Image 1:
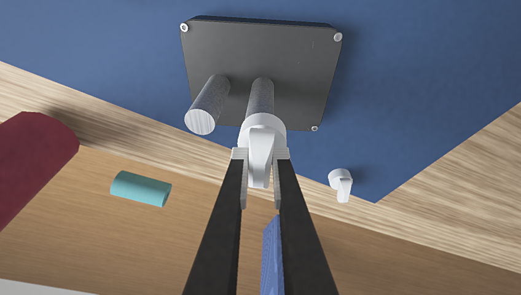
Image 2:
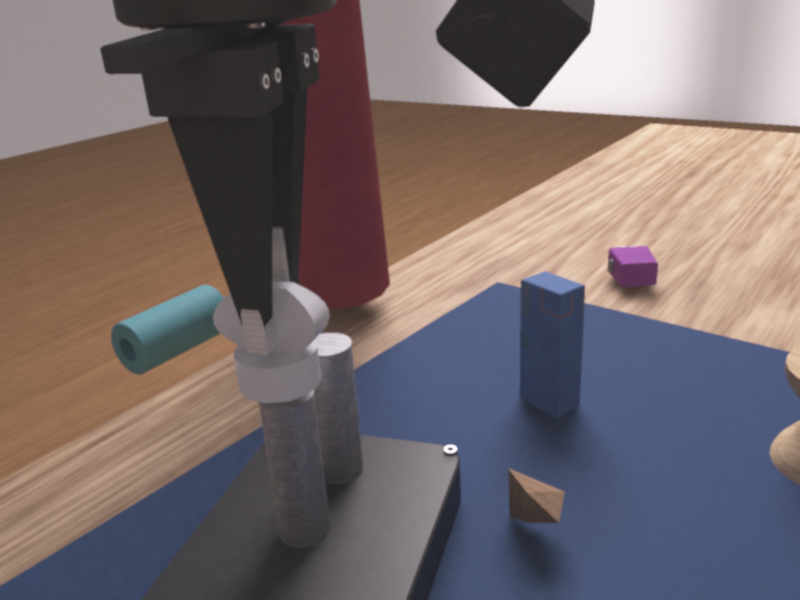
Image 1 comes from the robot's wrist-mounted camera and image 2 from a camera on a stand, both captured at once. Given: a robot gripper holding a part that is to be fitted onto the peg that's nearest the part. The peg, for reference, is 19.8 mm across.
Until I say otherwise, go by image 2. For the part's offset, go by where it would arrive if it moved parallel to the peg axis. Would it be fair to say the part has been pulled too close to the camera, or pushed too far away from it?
pulled
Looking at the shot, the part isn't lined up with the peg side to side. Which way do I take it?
Right
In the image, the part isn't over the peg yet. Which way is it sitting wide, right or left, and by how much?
Left, 1 mm
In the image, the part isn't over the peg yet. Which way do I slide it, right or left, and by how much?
Right, 1 mm
